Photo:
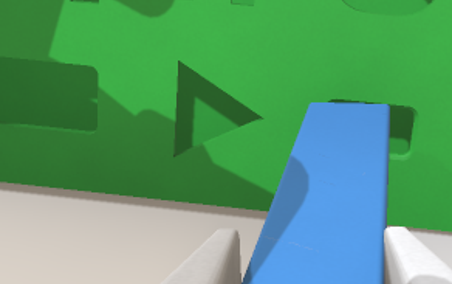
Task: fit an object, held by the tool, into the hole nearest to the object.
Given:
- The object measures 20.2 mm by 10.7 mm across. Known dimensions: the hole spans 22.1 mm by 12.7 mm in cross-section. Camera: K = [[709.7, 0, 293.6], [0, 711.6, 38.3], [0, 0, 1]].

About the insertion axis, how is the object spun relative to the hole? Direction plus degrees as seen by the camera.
CCW 6.2°
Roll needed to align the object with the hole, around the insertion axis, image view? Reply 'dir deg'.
cw 6.2
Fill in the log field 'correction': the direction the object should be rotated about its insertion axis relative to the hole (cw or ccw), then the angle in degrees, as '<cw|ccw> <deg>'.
cw 6.2
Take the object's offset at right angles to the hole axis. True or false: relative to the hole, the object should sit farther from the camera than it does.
True
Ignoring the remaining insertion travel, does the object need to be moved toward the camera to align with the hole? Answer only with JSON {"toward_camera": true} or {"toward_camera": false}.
{"toward_camera": false}
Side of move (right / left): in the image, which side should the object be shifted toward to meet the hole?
Right
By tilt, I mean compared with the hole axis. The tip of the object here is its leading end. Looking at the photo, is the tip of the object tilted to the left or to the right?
To the right.
